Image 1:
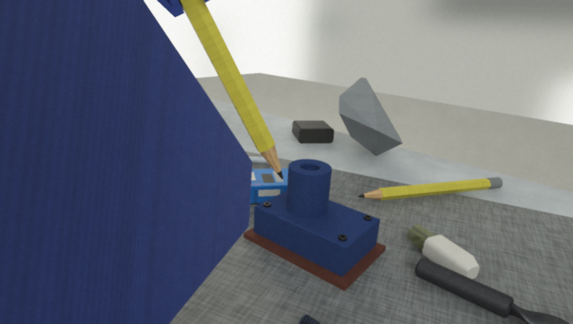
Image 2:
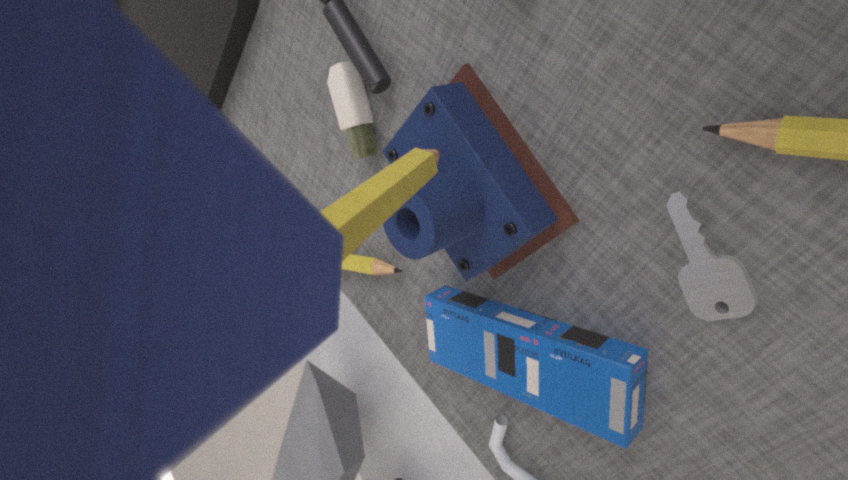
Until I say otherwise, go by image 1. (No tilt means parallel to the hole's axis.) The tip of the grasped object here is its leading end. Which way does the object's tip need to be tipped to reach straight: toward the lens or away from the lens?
Toward the lens, by 7°.
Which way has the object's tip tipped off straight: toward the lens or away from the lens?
Away from the lens, by 7°.
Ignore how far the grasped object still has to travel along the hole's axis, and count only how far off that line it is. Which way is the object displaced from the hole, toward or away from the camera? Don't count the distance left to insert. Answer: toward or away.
toward
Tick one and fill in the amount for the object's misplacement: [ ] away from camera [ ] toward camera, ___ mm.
Toward camera, 32.0 mm
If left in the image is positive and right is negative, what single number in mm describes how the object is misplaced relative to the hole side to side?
+14.3 mm
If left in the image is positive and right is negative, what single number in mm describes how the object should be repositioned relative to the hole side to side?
-14.3 mm
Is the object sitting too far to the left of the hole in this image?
Yes
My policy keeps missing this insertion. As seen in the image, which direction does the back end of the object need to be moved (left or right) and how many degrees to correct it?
Right, 26 degrees
